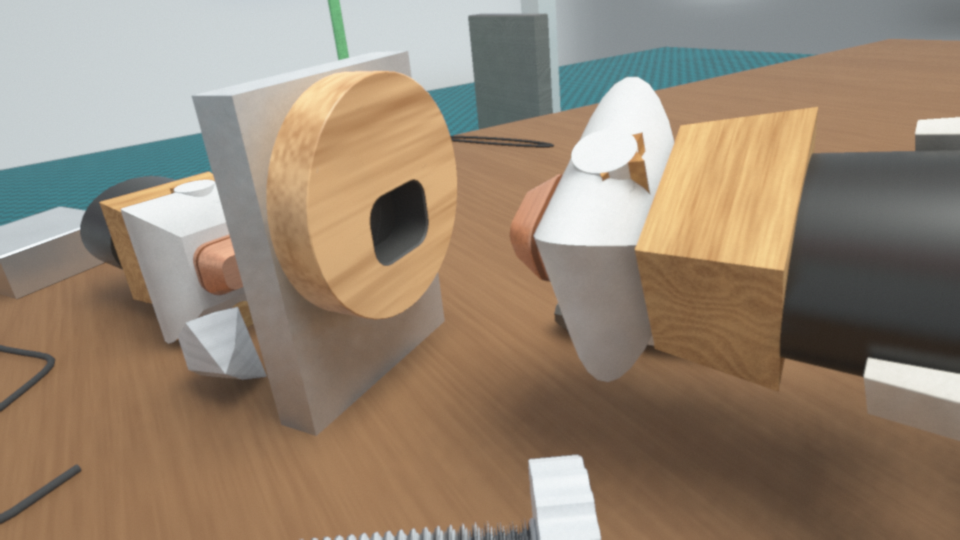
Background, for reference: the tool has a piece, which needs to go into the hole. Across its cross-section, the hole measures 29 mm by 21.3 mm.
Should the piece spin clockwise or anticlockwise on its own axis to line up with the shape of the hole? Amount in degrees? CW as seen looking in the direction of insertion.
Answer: Clockwise, 26 degrees
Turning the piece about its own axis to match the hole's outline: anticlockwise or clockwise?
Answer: Clockwise
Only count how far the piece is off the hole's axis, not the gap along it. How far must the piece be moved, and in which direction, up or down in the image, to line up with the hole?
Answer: 3.0 mm down
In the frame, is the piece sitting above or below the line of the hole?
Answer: Above
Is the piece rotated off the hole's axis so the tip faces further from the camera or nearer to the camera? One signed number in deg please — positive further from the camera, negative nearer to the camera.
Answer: +1
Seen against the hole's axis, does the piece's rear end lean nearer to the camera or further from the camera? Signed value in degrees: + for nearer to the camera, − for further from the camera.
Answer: +1
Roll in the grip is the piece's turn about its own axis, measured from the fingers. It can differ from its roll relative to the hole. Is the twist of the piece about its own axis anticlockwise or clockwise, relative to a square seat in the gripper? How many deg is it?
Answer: Clockwise, 9 degrees
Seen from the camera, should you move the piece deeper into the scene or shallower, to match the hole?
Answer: Shallower
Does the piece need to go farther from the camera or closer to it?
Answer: Closer to the camera, by 1.3 mm.
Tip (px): [525, 224]
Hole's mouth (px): [401, 221]
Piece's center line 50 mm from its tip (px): [705, 243]
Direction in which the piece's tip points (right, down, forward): [-0.87, -0.13, 0.48]
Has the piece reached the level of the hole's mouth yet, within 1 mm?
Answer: No
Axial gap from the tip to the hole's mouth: 42.4 mm
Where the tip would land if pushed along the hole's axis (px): [404, 212]
